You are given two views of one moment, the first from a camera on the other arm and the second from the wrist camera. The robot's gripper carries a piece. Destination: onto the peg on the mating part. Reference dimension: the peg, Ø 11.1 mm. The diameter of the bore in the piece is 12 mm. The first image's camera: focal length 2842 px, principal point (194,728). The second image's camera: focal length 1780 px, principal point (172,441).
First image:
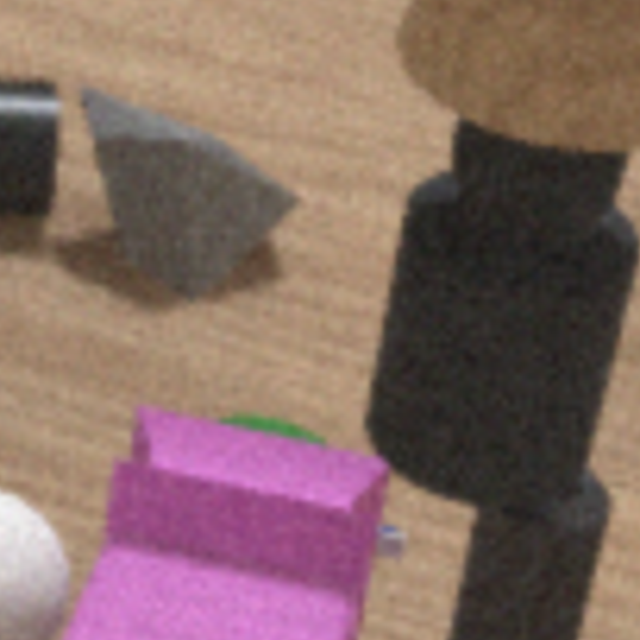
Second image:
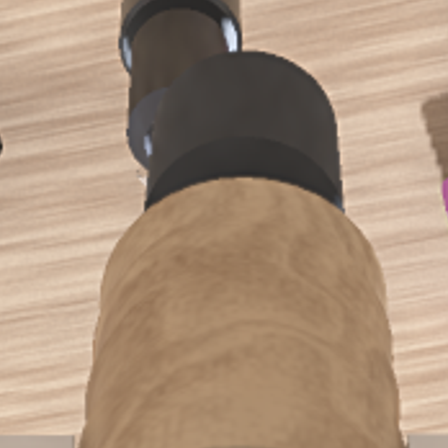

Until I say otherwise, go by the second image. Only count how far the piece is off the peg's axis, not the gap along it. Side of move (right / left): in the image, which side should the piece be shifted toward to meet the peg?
Left

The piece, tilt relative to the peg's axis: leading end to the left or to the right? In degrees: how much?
2° right

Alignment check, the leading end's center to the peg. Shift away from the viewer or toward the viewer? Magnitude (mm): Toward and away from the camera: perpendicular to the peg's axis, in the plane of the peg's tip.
1.0 mm away

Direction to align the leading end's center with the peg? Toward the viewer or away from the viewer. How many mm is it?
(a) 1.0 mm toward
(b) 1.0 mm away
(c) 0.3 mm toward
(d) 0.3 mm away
b

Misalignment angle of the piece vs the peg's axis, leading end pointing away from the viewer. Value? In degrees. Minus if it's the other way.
3

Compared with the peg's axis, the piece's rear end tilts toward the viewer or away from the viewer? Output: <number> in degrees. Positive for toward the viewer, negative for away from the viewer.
3
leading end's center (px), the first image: (476,439)
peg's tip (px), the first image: (551,472)
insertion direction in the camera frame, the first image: [-0.12, 0.78, 0.61]
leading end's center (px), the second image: (244,136)
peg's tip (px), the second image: (179,142)
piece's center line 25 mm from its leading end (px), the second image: (243,252)
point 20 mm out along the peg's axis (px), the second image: (178,244)
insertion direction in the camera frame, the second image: [0.01, -0.61, 0.79]
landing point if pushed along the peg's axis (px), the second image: (244,132)
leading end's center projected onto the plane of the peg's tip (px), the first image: (474,447)

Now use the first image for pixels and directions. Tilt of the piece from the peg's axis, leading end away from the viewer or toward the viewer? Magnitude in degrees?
4° away

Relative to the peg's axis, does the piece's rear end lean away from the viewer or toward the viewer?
toward
